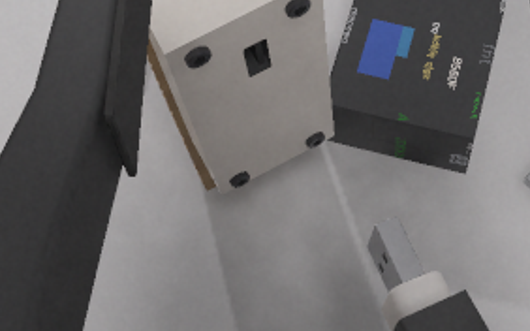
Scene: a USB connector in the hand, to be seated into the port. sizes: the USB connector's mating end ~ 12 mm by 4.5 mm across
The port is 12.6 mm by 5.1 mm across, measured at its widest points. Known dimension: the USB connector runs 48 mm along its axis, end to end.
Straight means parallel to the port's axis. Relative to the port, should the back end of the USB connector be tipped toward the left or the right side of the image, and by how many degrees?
Toward the right side, 7 degrees
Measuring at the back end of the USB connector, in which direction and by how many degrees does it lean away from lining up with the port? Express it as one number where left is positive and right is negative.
+7°
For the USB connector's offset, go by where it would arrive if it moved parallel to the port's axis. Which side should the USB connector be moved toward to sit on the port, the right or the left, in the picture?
left
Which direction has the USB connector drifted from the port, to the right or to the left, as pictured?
It has drifted to the right.
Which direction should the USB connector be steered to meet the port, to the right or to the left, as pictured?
It should be steered to the left.
